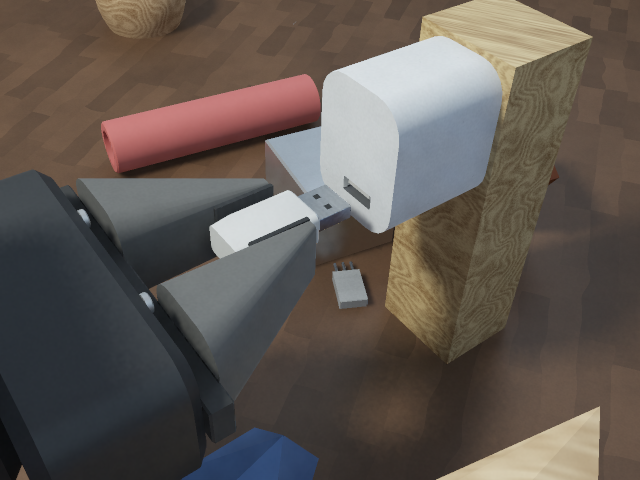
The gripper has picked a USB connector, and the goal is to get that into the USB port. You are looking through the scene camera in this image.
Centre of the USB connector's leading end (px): x=338, y=200
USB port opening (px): x=356, y=192
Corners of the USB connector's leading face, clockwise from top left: x=325, y=183, x=351, y=205, x=350, y=217, x=325, y=195
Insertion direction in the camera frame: [0.81, -0.38, 0.45]
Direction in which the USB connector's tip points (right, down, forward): [0.81, -0.38, 0.45]
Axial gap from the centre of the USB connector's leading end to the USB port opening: 6.7 mm
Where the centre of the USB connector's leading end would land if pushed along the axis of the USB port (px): x=356, y=192
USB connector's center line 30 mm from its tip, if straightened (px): x=248, y=240
